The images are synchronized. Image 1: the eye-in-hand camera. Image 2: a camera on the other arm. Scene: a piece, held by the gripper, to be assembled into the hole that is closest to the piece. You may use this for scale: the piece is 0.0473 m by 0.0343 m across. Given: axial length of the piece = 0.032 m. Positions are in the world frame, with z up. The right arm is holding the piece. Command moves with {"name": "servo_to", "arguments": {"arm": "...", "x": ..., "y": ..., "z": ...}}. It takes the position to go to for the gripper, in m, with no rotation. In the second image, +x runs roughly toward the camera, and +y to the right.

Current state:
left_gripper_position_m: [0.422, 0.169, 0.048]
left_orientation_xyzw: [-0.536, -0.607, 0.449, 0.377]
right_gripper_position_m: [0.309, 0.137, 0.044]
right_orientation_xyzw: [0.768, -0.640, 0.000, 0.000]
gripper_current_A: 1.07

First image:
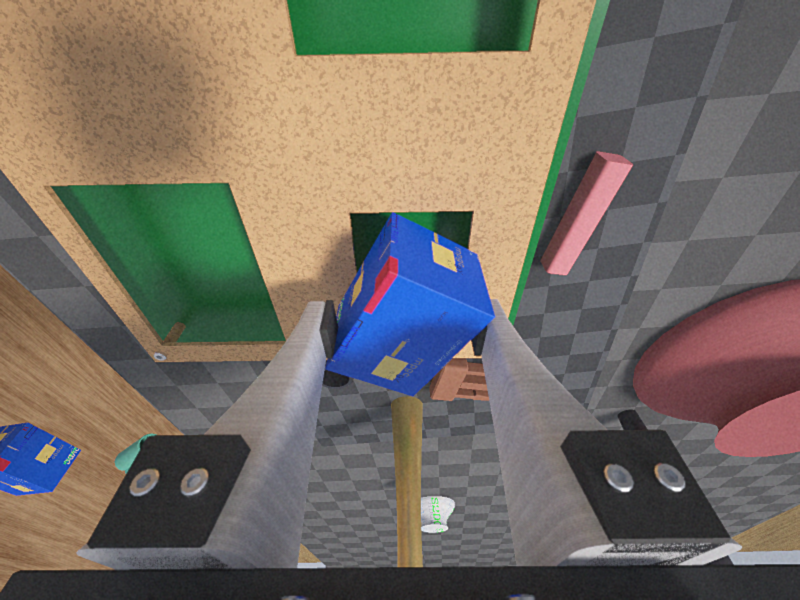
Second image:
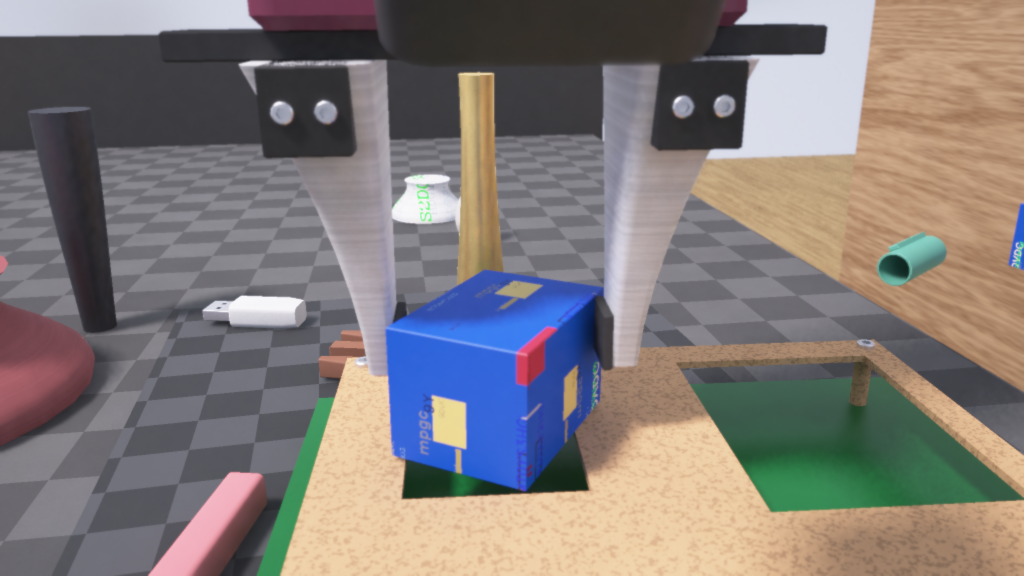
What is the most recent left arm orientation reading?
[-0.536, -0.607, 0.449, 0.377]
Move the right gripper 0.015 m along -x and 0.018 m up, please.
{"name": "servo_to", "arguments": {"arm": "right", "x": 0.294, "y": 0.137, "z": 0.062}}
